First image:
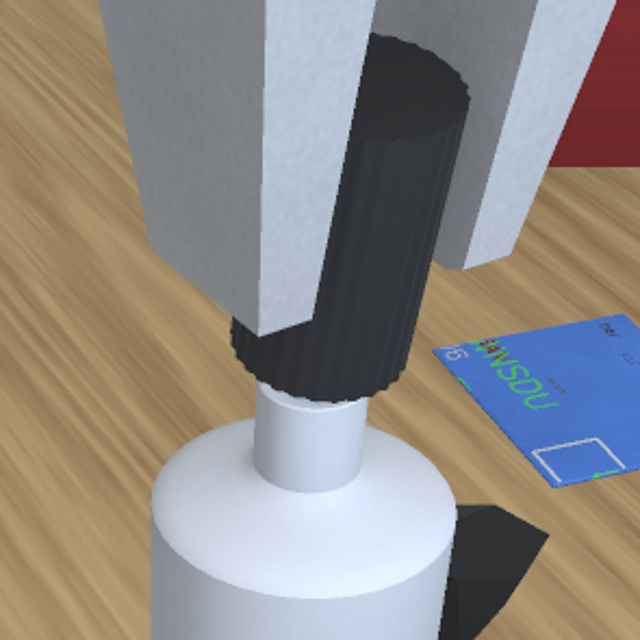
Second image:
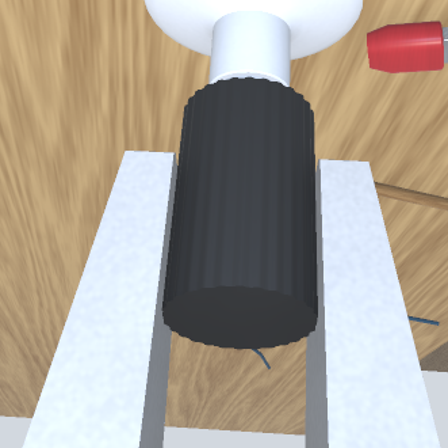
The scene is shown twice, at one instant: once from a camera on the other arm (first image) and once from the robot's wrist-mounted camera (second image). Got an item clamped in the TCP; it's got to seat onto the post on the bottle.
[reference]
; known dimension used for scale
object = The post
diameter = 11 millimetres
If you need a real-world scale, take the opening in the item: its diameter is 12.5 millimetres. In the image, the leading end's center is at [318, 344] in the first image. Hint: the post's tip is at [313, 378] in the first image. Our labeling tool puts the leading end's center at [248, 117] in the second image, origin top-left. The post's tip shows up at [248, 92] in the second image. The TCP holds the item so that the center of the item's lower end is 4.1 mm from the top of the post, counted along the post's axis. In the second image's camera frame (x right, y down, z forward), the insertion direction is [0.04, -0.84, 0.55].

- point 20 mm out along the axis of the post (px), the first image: [329, 184]
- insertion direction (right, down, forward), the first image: [-0.01, 0.72, 0.69]
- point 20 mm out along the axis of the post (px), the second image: [242, 237]
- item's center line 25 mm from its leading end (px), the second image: [240, 303]
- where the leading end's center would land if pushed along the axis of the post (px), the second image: [249, 90]
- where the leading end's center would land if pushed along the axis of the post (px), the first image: [315, 381]

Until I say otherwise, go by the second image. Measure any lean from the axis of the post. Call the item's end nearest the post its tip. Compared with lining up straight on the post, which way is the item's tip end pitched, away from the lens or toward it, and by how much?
Away from the lens, 8°

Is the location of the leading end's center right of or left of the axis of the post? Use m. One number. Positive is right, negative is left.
0.0001

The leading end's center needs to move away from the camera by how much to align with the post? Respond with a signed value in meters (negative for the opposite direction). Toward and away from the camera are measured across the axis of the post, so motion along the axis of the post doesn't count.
0.0006
